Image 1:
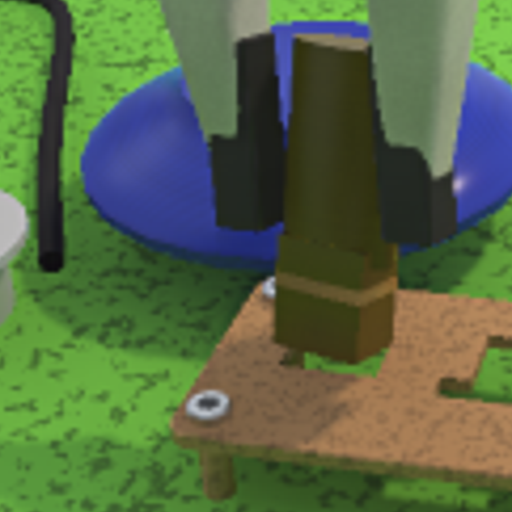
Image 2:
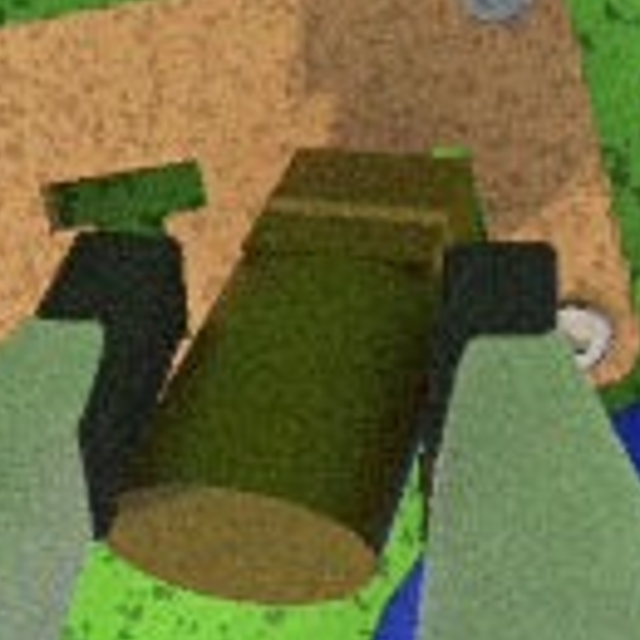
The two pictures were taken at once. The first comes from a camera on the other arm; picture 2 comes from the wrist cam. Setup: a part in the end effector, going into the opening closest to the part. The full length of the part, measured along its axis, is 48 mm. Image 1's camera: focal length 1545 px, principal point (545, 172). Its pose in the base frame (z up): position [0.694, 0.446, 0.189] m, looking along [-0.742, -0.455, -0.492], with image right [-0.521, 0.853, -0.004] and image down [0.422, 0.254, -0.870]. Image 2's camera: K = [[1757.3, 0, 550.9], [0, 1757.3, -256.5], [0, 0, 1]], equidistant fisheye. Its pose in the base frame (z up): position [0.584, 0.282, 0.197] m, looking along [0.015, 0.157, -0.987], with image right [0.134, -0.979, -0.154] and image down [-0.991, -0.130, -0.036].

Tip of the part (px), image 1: (332, 345)
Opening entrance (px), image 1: (337, 350)
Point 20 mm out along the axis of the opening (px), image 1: (328, 244)
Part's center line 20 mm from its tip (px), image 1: (340, 224)
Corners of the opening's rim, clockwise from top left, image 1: (301, 325), (395, 336), (375, 376), (277, 365)
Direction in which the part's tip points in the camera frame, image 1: [-0.10, 0.97, 0.24]
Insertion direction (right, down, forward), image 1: [0.00, 0.87, 0.49]
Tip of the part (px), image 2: (386, 202)
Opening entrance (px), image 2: (396, 217)
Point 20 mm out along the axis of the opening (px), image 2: (336, 272)
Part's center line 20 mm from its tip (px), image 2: (332, 322)
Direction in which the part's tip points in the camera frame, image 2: [0.13, -0.25, 0.96]
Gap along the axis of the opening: 2.3 mm
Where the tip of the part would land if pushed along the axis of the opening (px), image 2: (392, 197)
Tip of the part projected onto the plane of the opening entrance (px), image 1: (333, 357)
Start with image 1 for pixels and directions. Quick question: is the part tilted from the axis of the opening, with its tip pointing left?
Yes
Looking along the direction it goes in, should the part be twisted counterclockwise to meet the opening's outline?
Yes.
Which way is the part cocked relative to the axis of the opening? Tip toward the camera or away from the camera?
Toward
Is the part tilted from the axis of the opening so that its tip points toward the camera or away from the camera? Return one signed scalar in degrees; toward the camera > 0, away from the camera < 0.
+14
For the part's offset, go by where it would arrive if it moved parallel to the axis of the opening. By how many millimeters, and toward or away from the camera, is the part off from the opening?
1.8 mm toward the camera.
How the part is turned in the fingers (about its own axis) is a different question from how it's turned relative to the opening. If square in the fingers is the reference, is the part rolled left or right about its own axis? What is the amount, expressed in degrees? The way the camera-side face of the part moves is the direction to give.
0°
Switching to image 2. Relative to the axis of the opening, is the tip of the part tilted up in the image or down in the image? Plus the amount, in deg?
17° up
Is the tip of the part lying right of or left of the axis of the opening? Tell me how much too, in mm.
0.3 mm left
